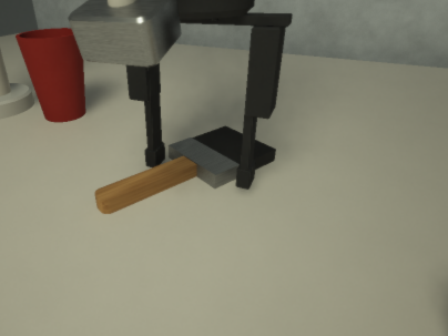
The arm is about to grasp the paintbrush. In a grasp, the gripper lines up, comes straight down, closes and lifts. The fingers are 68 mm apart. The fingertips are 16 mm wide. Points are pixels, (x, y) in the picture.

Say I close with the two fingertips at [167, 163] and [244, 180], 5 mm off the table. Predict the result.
It's held firmly, and lifts cleanly.
